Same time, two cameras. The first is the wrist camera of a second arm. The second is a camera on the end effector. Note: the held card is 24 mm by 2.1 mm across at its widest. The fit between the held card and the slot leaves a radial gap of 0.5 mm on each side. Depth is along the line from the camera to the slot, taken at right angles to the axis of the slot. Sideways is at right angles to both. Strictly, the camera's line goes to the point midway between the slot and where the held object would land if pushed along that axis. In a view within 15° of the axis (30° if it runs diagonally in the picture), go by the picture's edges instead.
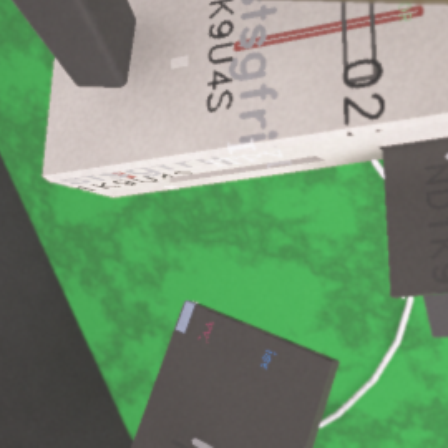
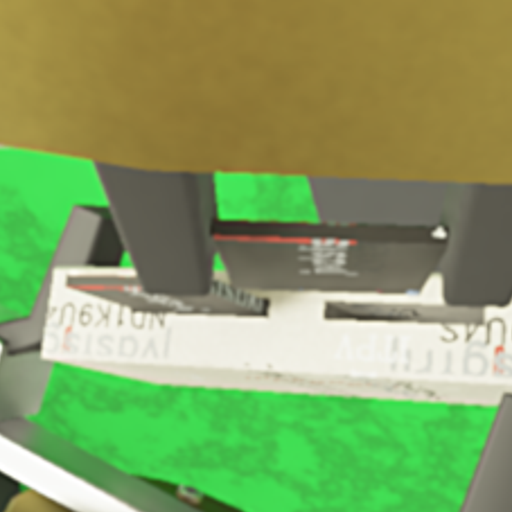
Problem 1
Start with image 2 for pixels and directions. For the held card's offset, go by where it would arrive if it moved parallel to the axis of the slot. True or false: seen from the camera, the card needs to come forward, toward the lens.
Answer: True

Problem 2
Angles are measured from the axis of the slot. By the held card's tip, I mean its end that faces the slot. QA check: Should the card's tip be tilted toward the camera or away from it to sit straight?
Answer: The tip should be tilted 20° toward the camera.

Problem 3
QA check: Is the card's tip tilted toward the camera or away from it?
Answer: The tip is tilted 20° away from the camera.

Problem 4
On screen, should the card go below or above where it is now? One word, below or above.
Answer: above

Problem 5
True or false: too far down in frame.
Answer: True

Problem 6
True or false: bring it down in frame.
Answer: False

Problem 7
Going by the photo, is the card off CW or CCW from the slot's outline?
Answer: It's off 3° CCW.
